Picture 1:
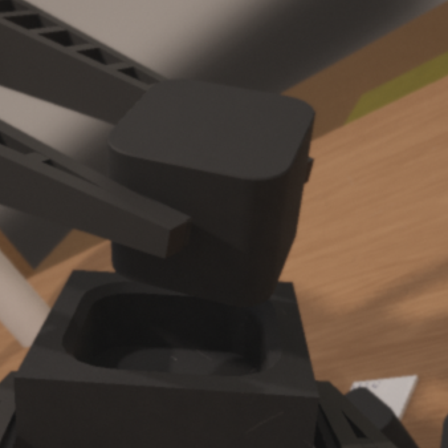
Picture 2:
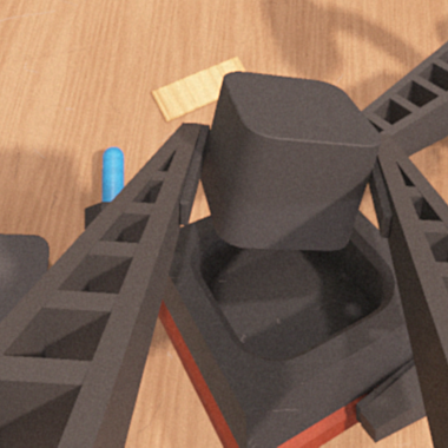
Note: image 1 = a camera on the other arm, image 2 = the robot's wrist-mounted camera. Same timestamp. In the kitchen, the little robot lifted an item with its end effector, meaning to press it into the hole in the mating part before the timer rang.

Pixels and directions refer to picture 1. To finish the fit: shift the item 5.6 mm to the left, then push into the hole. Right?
No. Swing the item's rear end 17° further from the camera, pivoting on its leading end. Twist it 15° anticlockwise, as seen from its rear end. Then make that move, and push it straight in.
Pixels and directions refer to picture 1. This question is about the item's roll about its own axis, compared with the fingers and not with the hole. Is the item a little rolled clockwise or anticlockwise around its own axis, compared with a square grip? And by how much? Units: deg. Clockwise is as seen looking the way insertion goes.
17° anticlockwise
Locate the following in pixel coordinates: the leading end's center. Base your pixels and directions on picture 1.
[206, 245]
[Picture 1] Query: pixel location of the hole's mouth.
[174, 322]
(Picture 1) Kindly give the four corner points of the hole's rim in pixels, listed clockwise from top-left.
[97, 282], [263, 292], [273, 373], [63, 360]
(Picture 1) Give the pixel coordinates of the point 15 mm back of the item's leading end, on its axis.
[211, 178]
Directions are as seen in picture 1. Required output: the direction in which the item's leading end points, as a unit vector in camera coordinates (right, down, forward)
[-0.02, 0.78, 0.63]
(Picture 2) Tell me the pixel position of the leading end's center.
[271, 205]
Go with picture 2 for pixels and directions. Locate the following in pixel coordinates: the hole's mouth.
[290, 267]
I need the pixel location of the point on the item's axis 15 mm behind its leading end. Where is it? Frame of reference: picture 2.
[287, 149]
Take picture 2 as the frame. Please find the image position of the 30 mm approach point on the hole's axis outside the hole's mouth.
[290, 167]
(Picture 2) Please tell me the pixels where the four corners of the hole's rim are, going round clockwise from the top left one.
[186, 246], [313, 193], [403, 290], [260, 367]
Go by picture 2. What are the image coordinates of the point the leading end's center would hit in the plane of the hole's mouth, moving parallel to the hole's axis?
[271, 255]
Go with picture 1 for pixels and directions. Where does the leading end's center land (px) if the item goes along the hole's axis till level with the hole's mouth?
[202, 320]
